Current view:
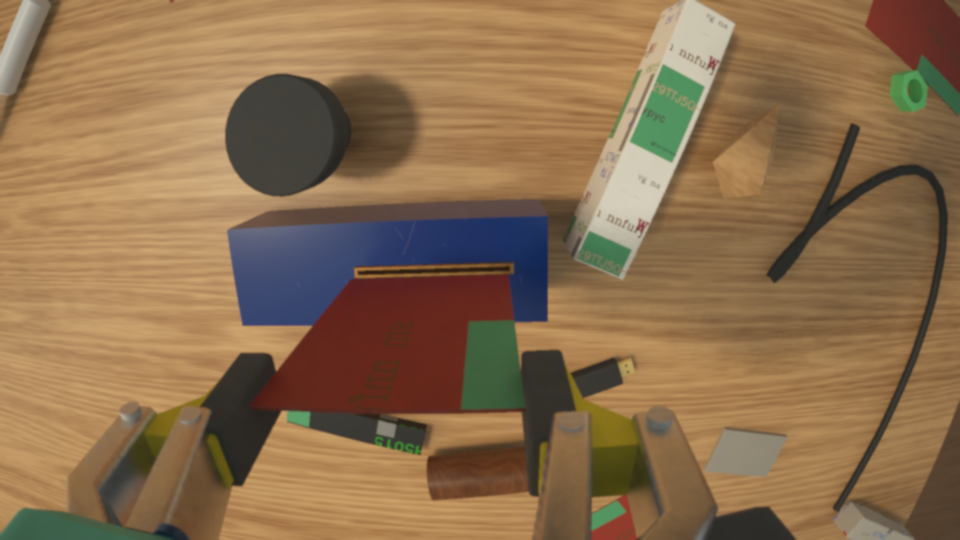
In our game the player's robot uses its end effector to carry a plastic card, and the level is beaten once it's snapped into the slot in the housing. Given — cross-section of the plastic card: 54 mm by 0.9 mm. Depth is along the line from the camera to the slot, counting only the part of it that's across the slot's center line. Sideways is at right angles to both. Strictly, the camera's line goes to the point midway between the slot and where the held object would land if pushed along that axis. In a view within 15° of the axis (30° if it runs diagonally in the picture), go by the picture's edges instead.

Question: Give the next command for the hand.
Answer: It's lined up and straight, so push it straight in.

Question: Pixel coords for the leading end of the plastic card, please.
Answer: [428, 277]

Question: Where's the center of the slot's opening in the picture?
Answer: [432, 270]

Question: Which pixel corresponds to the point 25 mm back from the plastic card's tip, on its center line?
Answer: [419, 302]

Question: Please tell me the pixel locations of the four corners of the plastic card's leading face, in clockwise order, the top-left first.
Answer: [355, 278], [504, 274], [504, 276], [355, 280]

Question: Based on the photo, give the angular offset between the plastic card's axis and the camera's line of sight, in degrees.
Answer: 18

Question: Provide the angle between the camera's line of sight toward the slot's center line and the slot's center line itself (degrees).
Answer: 17

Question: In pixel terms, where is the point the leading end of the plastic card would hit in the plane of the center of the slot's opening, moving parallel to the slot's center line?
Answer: [431, 270]

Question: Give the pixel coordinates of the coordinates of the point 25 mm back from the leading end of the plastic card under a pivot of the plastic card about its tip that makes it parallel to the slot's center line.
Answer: [418, 302]

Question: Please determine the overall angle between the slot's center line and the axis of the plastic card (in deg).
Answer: 0
